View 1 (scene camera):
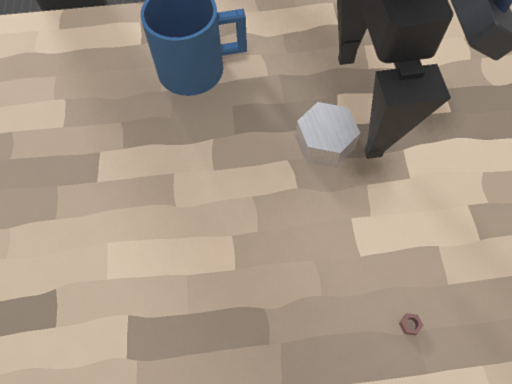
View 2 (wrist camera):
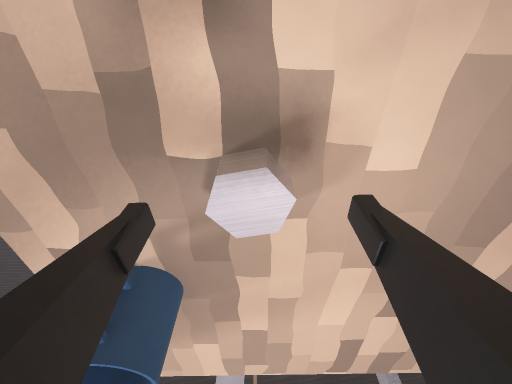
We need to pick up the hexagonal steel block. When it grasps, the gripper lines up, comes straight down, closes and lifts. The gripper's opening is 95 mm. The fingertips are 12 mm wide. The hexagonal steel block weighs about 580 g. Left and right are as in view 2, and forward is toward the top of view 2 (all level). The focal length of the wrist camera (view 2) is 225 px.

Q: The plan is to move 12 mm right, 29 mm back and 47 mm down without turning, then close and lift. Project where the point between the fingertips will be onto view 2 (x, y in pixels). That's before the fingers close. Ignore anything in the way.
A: (267, 201)

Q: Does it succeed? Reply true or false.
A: true
